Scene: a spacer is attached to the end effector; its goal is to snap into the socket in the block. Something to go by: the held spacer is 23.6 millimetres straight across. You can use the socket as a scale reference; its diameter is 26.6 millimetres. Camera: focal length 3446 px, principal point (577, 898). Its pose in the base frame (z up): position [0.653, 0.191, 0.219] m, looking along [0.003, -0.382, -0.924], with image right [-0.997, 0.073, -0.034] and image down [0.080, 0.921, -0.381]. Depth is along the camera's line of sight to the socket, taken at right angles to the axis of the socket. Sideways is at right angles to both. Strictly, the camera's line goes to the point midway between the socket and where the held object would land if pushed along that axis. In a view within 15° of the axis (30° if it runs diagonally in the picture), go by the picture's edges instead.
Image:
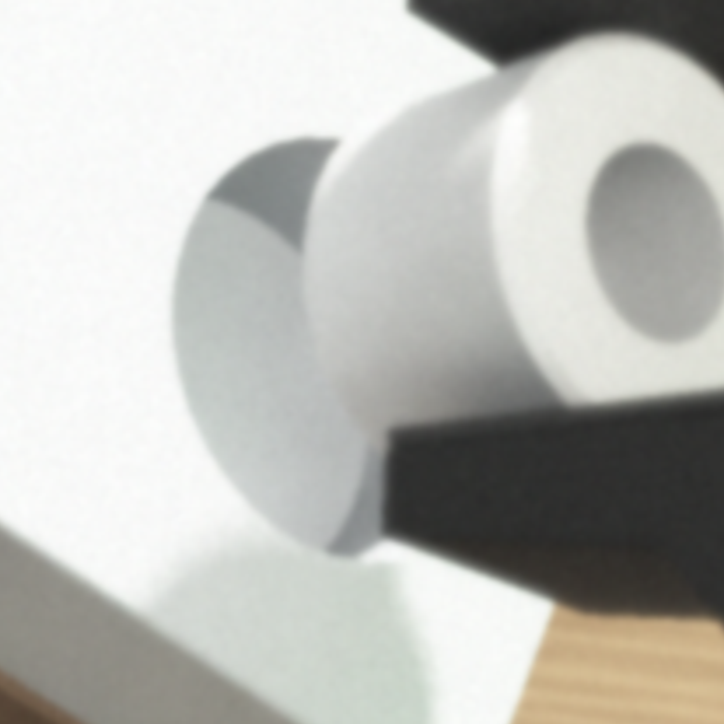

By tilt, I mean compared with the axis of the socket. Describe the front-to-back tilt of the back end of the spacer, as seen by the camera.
Leaning away from the camera
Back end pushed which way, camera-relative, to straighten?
Toward the camera.
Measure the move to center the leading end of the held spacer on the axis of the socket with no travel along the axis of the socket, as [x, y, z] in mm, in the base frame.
[-0.4, 0.3, -0.5]
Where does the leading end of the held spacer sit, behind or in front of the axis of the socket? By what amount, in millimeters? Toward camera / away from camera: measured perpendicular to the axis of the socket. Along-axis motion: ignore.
0.4 mm in front
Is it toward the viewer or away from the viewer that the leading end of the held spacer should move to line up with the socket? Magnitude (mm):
0.4 mm away
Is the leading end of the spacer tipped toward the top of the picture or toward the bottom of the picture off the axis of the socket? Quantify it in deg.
2° up
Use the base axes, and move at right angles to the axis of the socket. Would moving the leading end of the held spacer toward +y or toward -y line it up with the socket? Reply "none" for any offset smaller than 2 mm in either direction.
none
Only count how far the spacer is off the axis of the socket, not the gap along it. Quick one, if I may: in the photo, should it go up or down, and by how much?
Down, 0.6 mm
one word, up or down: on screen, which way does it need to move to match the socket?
down
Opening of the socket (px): (349, 348)
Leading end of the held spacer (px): (459, 300)
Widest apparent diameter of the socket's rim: 433 px
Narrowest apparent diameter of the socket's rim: 332 px
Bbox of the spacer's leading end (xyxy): [303, 102, 603, 497]
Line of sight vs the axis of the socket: 39°
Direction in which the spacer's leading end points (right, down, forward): [-0.68, 0.06, 0.73]
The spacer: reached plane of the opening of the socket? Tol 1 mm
No
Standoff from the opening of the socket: 11.9 mm
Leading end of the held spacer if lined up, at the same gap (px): (467, 308)
